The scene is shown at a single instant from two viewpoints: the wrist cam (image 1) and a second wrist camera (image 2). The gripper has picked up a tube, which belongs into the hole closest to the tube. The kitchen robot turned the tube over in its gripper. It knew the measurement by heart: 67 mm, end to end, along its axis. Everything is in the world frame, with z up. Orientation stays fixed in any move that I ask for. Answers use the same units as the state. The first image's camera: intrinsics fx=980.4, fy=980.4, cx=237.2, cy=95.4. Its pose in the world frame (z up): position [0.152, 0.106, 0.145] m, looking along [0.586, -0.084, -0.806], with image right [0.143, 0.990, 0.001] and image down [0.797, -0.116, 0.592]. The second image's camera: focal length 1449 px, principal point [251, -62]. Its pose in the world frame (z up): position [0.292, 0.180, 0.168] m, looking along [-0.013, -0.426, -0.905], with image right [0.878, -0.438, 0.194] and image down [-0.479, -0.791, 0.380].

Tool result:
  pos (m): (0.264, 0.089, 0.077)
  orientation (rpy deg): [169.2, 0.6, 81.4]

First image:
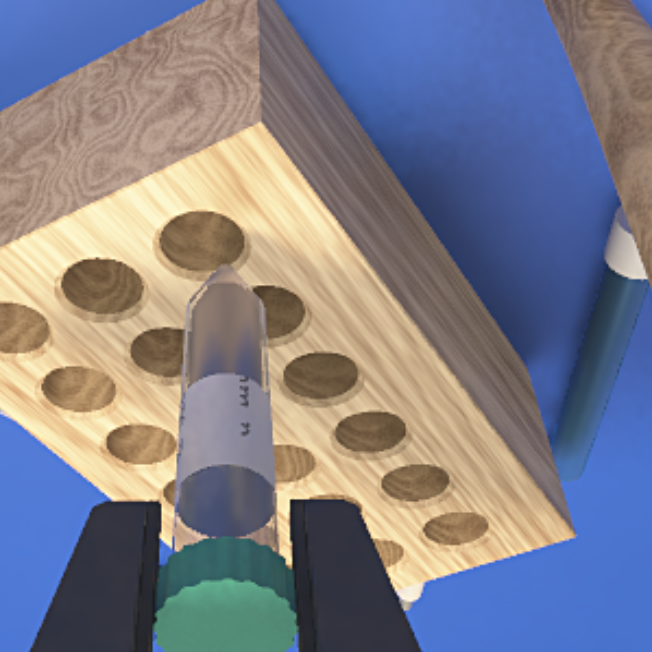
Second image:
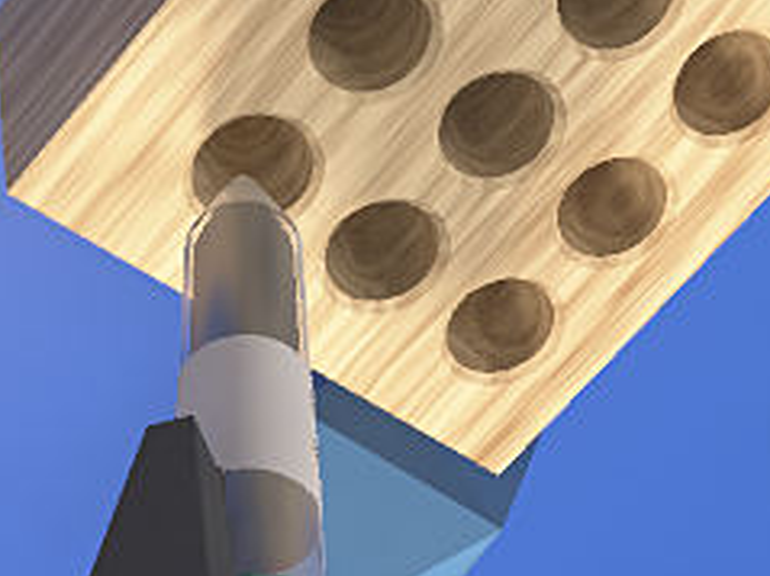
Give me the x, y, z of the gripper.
(0.264, 0.089, 0.077)

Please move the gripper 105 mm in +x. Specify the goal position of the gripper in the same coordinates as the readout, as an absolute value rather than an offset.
(0.369, 0.089, 0.077)

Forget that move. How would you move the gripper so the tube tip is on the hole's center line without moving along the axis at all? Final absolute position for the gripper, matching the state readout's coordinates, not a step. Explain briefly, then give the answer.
Now at (0.264, 0.089, 0.077)
Move by (0.001, -0.004, 0.000)
x: 0.264 + 0.001 = 0.265
y: 0.089 - 0.004 = 0.085
z: 0.077 + 0.000 = 0.077
=> (0.265, 0.085, 0.077)
